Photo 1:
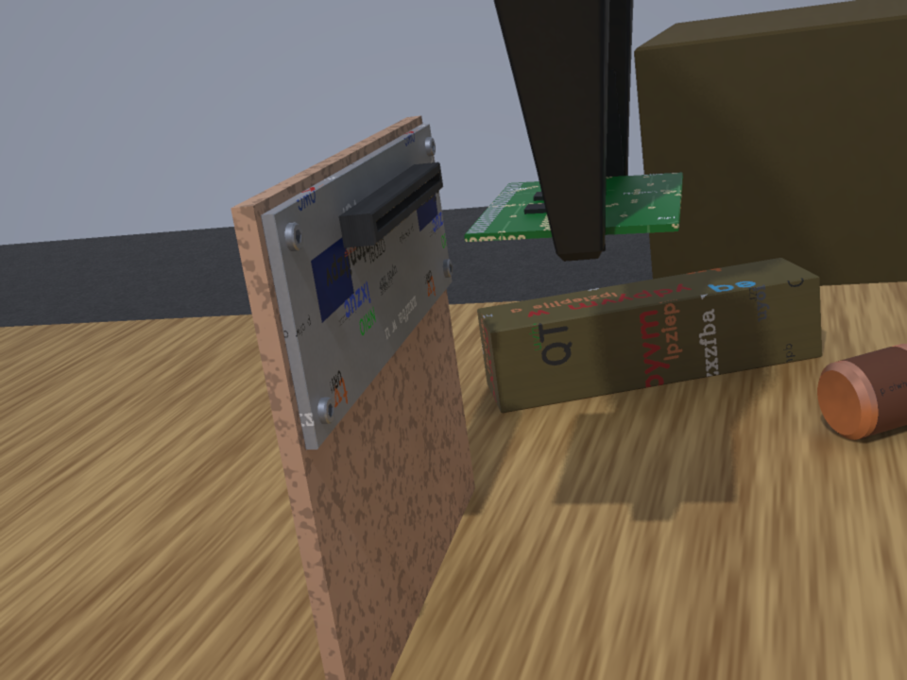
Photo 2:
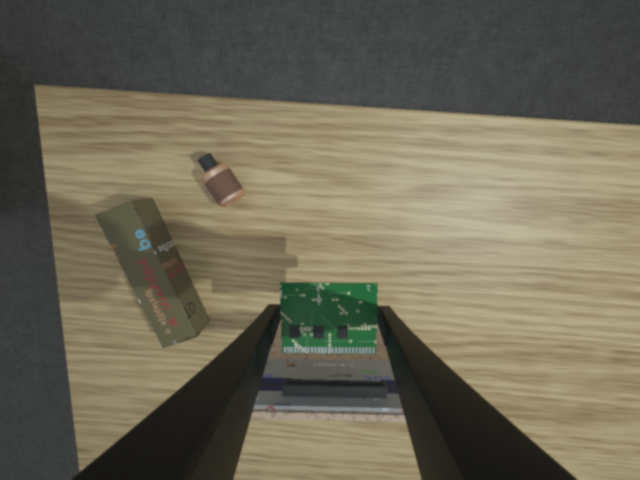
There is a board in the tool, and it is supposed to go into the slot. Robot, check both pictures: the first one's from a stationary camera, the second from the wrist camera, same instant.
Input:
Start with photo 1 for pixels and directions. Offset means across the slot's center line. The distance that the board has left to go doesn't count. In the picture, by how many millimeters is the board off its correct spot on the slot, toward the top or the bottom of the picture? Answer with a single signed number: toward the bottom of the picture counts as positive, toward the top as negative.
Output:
+4.0 mm
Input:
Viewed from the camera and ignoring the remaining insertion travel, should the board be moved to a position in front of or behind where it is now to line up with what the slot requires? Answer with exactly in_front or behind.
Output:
in_front
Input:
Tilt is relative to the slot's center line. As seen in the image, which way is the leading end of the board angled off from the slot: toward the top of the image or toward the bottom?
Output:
top
